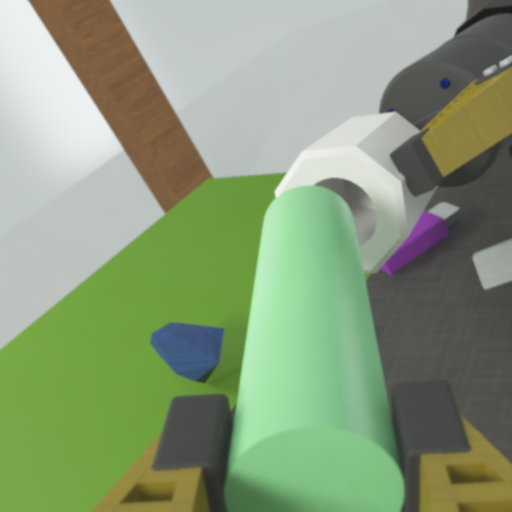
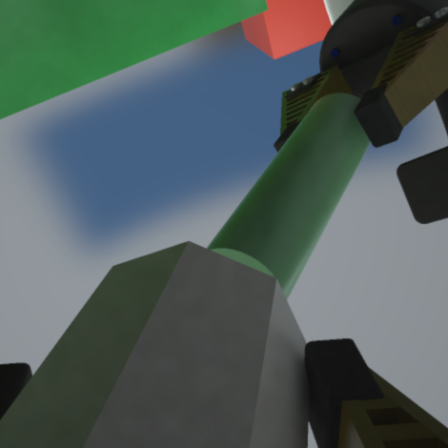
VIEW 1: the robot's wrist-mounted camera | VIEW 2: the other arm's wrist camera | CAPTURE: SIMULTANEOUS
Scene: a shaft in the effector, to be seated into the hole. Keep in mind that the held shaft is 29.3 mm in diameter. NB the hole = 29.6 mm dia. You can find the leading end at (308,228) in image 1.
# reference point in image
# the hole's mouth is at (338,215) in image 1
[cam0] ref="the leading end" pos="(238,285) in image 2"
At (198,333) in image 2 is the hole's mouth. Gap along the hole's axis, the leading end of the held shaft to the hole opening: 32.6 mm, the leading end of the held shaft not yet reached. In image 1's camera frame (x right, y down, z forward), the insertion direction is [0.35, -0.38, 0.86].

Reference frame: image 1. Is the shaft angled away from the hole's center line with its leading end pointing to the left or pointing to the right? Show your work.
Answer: Leading end at (308,228)
50 mm back along its center line: (310,311)
If it were straight, that would be at (237,299)
The difference has a component of 68.4 px to the right
At about 3.74 px/mm, that's 68.4 / 3.74 = 18.3 mm
Its tail end leans asin(18.3 / 50) = 21° that way, so its leading end points to the left
Answer: Left

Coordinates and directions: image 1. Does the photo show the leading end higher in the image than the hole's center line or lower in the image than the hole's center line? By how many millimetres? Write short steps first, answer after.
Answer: Leading end at (308,228), hole at (338,215)
Gap along the axis ≈ 32.6 mm
Pushed straight in, it lands at (340,196)
Its miss has a component of 19.6 px toward the top of the picture
Scale that way ≈ 2.53 px/mm
Offset = 19.6 / 2.53 = 7.7 mm
Answer: 7.7 mm higher

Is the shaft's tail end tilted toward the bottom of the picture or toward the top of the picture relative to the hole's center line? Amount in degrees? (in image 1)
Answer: 2° down

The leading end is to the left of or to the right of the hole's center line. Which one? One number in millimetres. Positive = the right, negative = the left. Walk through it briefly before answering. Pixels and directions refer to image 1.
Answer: Leading end at (308,228), hole at (338,215)
Gap along the axis ≈ 32.6 mm
Pushed straight in, it lands at (340,196)
Its miss has a component of 1.9 px to the right
Scale that way ≈ 2.58 px/mm
Offset = 1.9 / 2.58 = 0.7 mm
Answer: 0.7
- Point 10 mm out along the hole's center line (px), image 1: (329,225)
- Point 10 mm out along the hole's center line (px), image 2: (206,310)
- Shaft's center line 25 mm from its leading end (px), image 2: (269,236)
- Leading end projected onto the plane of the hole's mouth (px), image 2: (218,355)
